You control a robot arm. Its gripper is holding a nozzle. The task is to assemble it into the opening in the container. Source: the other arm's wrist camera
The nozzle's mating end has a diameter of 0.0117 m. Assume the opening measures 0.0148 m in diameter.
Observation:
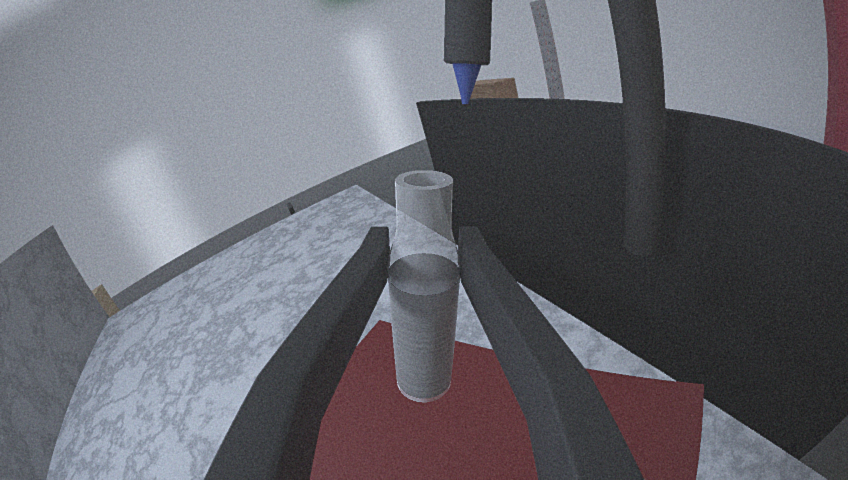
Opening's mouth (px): x=423, y=179
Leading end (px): x=465, y=103
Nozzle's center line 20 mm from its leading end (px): x=467, y=55
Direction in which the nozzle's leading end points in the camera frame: [-0.02, 0.88, 0.48]
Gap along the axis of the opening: 25.1 mm
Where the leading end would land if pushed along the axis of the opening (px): x=463, y=162
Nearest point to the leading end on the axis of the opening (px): x=423, y=110
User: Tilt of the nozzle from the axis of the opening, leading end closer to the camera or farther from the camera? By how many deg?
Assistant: 1 degree closer
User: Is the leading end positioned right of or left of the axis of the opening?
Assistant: Right
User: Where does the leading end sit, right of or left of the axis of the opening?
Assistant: Right
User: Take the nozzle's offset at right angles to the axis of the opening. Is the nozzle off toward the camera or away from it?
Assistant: away
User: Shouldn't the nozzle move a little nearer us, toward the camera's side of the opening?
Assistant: Yes
